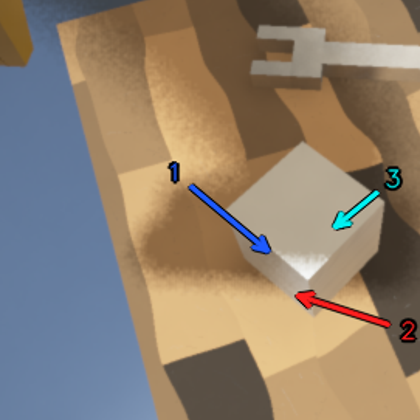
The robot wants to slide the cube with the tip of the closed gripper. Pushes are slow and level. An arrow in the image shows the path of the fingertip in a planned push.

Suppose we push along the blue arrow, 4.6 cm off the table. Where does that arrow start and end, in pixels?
From (191, 187) to (267, 250)

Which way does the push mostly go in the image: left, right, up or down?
right

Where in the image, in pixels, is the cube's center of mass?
(308, 232)

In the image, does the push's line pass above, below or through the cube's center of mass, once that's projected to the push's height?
Below it

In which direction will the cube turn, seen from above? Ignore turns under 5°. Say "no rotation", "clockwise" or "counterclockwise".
counterclockwise
